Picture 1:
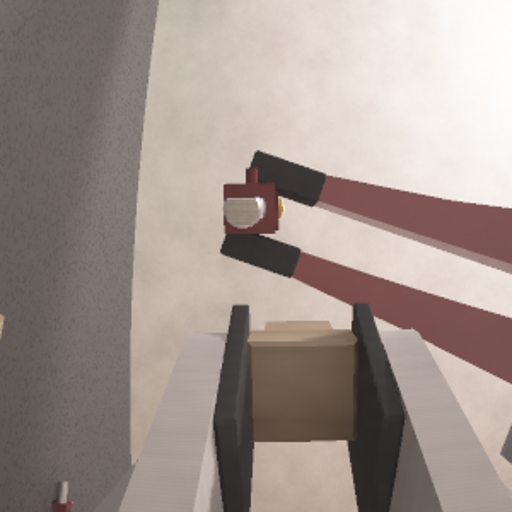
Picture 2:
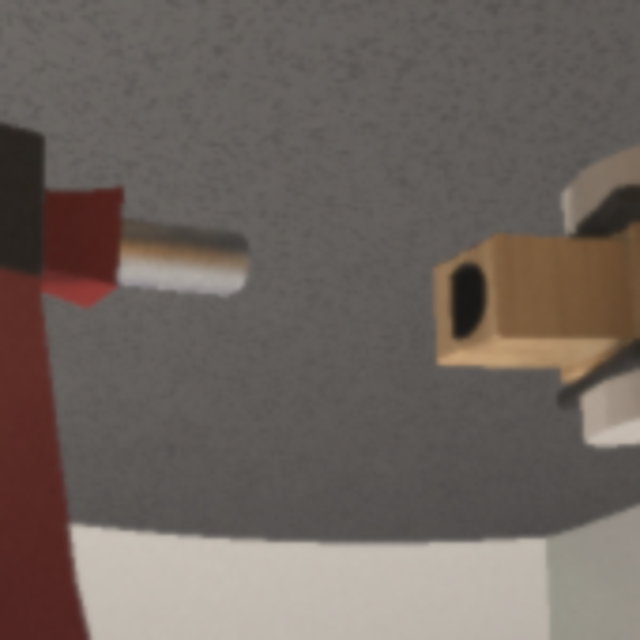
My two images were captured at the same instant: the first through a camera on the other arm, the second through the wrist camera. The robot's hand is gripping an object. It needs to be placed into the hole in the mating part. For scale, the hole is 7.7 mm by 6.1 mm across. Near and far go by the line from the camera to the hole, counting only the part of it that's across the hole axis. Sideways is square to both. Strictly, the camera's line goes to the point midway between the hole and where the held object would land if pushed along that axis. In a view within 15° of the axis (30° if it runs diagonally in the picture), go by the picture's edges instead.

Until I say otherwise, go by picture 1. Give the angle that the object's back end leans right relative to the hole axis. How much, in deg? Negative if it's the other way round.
+2

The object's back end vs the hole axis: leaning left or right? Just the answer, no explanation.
right

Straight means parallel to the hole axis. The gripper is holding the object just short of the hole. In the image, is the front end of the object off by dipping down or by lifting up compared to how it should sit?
down

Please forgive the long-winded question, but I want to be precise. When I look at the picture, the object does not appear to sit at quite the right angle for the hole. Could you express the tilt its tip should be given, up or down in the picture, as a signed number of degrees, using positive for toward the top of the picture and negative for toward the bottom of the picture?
+3°

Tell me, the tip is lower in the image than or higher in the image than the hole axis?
higher

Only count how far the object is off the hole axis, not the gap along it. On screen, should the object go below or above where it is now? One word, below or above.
below

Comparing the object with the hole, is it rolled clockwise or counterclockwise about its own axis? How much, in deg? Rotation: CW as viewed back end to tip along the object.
0 deg

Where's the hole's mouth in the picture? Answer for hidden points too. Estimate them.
(297, 350)

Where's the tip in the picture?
(241, 208)

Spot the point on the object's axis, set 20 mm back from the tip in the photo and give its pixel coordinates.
(251, 208)

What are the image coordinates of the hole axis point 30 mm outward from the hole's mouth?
(293, 320)

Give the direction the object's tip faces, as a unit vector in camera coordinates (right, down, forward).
[-0.02, -0.07, -1.00]

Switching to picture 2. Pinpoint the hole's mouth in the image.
(463, 300)

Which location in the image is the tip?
(237, 263)

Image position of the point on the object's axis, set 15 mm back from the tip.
(104, 249)

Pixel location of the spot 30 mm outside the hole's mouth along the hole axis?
(160, 269)

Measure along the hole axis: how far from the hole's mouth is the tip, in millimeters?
11.9 mm

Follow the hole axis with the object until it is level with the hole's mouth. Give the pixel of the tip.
(335, 275)

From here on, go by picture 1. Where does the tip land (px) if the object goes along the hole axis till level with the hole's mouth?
(236, 205)
